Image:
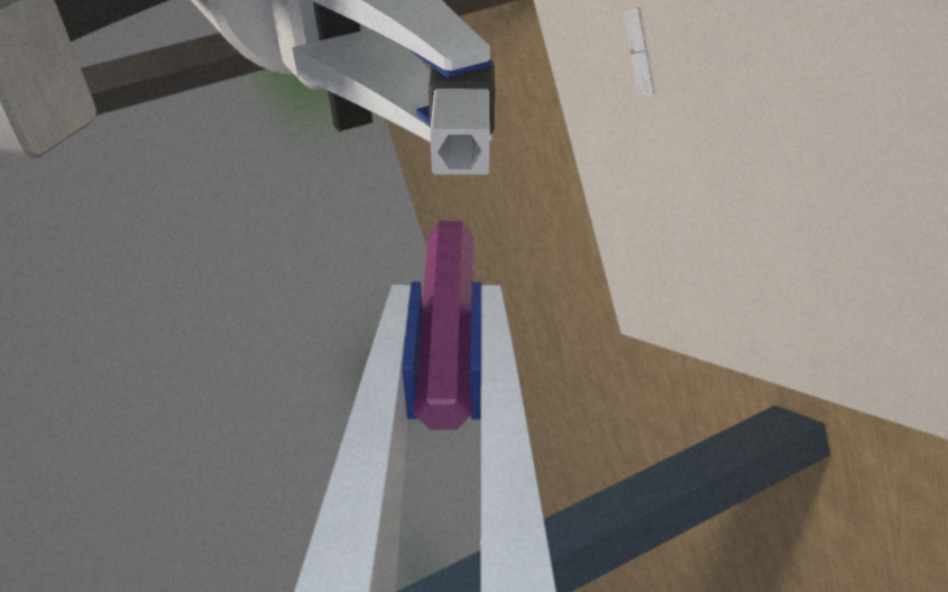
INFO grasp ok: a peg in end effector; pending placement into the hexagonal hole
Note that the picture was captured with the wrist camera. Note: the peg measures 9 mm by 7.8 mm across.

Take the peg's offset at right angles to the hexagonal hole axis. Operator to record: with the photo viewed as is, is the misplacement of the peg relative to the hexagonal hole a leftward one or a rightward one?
Leftward
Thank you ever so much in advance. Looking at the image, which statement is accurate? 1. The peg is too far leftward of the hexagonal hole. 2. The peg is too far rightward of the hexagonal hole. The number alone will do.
1
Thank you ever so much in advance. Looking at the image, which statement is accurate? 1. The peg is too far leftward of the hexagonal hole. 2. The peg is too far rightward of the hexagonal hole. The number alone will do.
1
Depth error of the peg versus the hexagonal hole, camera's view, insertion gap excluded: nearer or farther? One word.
nearer
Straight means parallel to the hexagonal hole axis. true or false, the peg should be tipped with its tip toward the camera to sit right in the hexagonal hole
false
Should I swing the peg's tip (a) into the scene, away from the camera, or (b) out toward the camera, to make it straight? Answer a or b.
a
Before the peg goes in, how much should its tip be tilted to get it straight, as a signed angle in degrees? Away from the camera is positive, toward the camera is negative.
+2.4°
